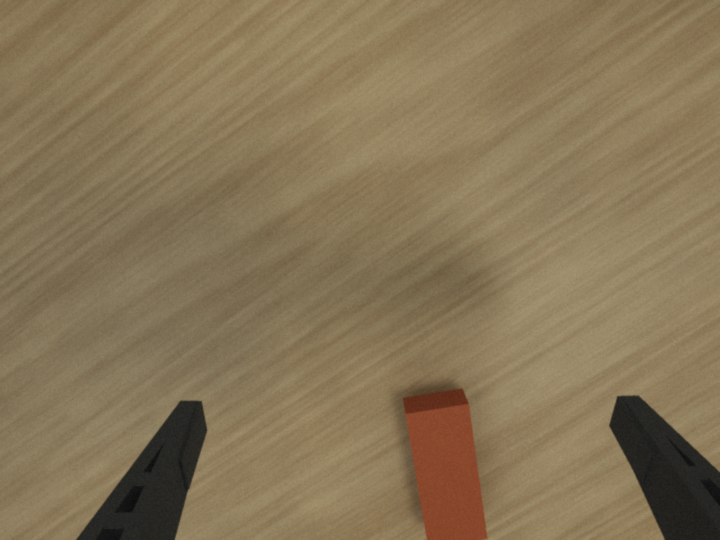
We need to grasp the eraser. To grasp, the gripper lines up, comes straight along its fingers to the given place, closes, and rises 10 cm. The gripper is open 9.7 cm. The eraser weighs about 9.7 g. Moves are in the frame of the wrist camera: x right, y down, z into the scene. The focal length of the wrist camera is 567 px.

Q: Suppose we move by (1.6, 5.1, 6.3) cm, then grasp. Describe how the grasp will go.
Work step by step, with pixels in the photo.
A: Open fingertips: (300, 515) and (578, 511)
Their height above the table: 0.8 cm
Way in: clear.
The fingers overlap it by 0.5 cm from their tips.
Width at the pads: 2.1 cm
Once gripped, the pads press on it head-on.
Weight: about 9.7 g
Center of mass: (445, 468)
The pads can hold that.
Answer: It's held firmly, and lifts cleanly.
